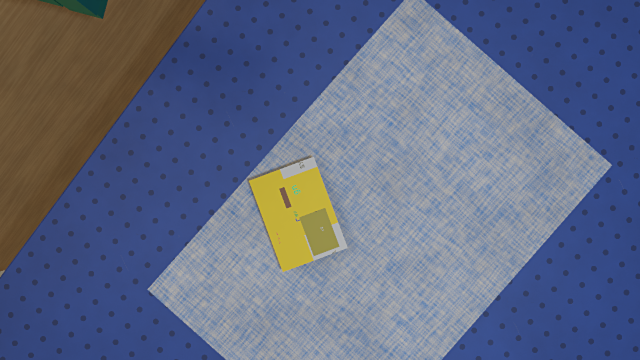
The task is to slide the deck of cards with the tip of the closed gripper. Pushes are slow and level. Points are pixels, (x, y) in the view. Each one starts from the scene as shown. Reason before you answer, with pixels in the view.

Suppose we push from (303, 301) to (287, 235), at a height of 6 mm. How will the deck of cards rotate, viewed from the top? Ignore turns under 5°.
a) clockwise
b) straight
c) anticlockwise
Center of mass: (298, 213)
Looking along the push, its line passes 16 mm left of the center of mass.
Pushing on the left turns it clockwise.
Answer: a

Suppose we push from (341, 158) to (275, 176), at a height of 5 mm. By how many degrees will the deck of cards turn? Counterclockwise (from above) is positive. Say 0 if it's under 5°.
Center of mass: (298, 213)
Looking along the push, its line passes 40 mm right of the center of mass.
Pushing on the right turns it counterclockwise.
Answer: 46

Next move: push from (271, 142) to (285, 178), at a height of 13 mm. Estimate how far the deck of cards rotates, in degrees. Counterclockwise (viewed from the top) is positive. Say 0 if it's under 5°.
Center of mass: (298, 213)
The line of the push goes through the center of mass.
That leaves almost no lever to turn it.
Answer: 0
